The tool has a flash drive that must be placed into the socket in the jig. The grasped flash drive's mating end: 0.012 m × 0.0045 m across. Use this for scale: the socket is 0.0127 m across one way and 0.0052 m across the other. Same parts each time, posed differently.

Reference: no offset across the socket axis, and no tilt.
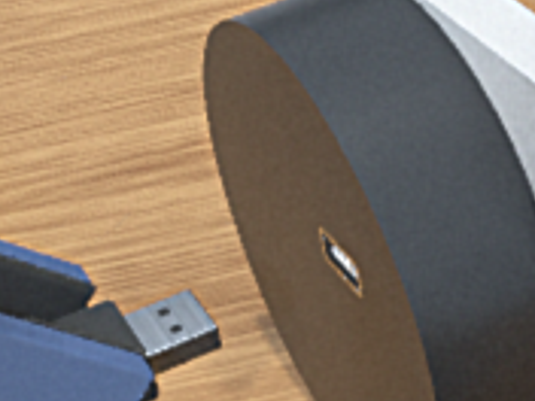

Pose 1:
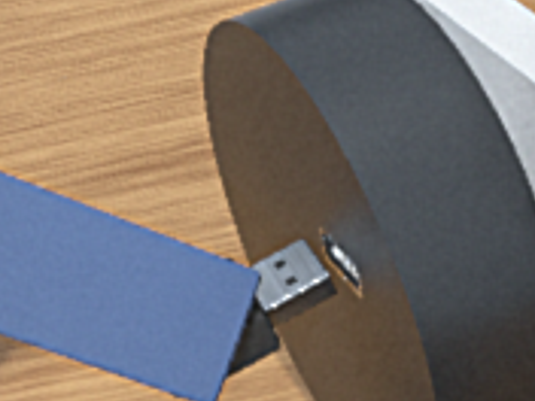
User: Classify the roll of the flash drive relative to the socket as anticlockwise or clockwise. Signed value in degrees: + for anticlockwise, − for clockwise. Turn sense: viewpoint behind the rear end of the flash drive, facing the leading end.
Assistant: 0.0
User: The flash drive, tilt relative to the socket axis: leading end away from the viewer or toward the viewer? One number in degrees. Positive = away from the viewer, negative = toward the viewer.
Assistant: -10.4
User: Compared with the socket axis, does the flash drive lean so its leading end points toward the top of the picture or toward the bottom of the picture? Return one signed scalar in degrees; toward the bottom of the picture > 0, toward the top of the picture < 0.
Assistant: -6.3
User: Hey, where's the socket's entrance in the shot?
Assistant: x=340, y=261

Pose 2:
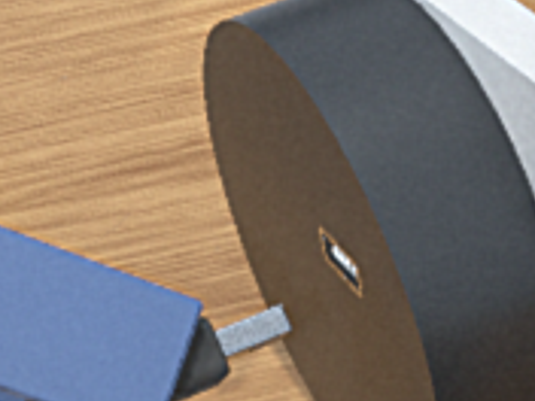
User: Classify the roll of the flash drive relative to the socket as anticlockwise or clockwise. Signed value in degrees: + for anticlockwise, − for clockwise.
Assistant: 43.1
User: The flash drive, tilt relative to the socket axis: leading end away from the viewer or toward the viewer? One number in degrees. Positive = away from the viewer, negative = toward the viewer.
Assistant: -0.7
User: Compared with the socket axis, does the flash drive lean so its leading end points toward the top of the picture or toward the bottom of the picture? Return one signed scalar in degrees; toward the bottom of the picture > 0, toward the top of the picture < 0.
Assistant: 0.5
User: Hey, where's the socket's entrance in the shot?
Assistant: x=340, y=261

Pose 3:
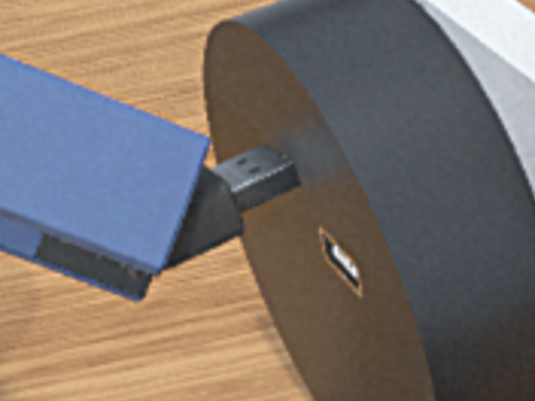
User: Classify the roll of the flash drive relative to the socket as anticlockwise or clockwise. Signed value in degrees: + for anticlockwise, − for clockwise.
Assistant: 10.3
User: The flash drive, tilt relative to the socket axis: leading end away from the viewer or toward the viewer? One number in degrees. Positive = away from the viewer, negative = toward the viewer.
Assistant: 0.7
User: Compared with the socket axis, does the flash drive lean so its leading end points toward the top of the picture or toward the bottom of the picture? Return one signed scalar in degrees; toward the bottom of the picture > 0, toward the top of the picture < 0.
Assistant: -3.5
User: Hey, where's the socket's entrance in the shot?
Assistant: x=340, y=261

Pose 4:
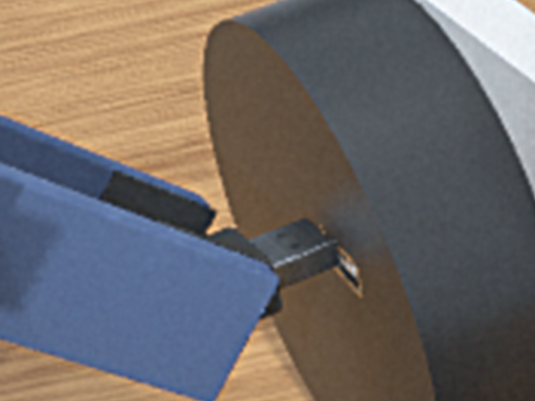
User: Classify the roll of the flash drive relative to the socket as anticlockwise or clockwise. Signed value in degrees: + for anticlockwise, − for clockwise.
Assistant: 9.3
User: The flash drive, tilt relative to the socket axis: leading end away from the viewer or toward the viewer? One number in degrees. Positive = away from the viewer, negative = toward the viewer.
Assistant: 1.7
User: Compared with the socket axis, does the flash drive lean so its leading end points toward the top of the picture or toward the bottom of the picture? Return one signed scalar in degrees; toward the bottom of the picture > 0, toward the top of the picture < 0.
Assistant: 0.3
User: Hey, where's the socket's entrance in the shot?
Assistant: x=340, y=261
